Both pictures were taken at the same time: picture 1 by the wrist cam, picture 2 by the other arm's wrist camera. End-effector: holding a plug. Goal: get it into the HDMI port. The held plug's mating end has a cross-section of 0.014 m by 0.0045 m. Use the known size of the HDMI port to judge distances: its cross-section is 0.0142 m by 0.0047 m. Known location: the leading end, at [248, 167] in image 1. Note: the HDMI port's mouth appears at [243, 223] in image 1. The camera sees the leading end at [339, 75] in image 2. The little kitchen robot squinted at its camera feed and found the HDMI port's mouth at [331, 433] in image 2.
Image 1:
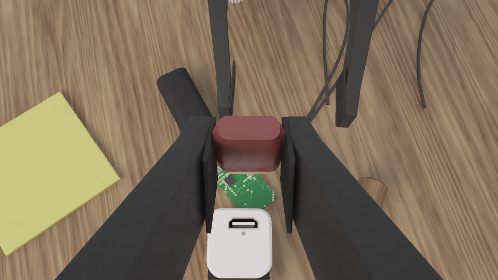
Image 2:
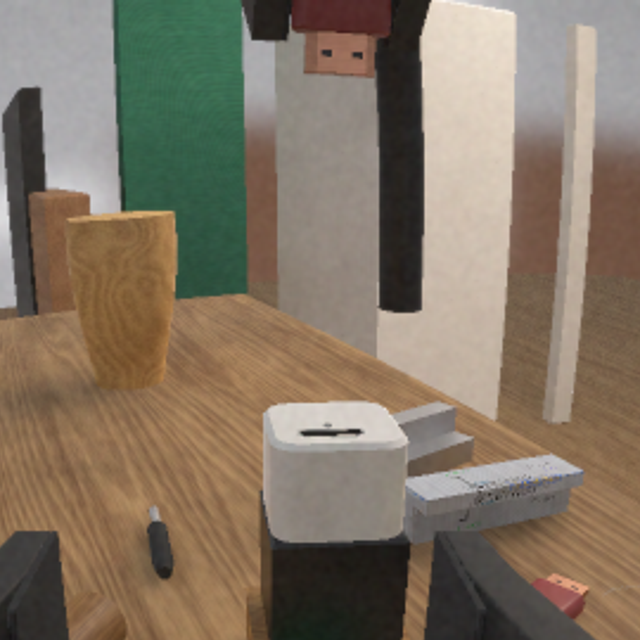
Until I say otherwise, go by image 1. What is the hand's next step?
Swing the plug's upper end 2 deg to the right, pivoting on its leading end. Move the plug 5.7 mm toward the bottom of the picture. Then slide it straight in.
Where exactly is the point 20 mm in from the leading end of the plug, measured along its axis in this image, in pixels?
[248, 148]
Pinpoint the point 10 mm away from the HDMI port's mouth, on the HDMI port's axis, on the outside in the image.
[243, 219]
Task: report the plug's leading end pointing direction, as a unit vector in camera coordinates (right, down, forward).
[0.00, 0.35, 0.94]
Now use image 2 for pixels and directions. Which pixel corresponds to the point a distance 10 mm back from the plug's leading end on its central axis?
[340, 28]
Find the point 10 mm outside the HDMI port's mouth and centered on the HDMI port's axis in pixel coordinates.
[332, 391]
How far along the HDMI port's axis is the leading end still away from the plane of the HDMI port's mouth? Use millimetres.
79.8 mm
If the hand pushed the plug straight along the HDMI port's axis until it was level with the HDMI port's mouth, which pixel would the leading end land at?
[336, 441]
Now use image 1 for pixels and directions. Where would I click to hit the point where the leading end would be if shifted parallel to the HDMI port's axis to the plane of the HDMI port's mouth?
[243, 211]
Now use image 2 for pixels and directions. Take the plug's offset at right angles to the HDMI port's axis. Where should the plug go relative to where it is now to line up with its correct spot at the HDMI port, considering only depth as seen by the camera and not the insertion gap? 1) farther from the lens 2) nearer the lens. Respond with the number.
1
